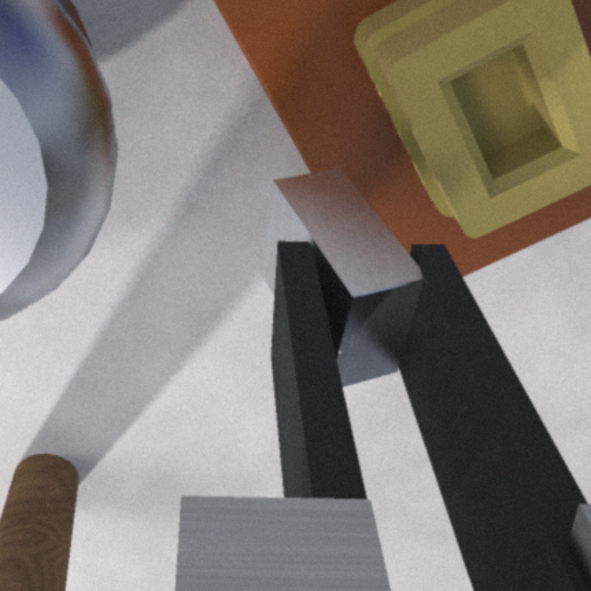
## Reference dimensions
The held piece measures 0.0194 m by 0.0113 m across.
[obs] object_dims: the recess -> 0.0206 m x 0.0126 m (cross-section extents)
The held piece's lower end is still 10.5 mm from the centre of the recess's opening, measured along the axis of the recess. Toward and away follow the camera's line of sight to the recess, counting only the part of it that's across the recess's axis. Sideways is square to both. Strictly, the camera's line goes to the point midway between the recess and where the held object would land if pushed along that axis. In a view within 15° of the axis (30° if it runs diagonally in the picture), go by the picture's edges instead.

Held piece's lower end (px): [298, 221]
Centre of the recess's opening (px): [511, 118]
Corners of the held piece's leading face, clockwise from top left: [272, 179], [339, 167], [320, 259], [260, 272]
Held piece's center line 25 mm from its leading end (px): [374, 333]
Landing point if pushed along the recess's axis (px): [291, 192]
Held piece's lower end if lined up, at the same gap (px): [535, 143]

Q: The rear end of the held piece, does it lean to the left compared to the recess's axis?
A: No

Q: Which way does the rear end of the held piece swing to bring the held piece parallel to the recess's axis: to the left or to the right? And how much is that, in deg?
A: Left, 9°

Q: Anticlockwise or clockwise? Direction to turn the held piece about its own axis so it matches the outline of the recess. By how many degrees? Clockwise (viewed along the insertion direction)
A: Anticlockwise, 31°

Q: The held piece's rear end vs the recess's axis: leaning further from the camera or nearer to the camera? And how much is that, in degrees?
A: Further, 21°

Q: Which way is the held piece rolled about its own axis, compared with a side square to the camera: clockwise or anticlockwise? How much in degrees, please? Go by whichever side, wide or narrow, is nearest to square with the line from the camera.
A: Clockwise, 32°
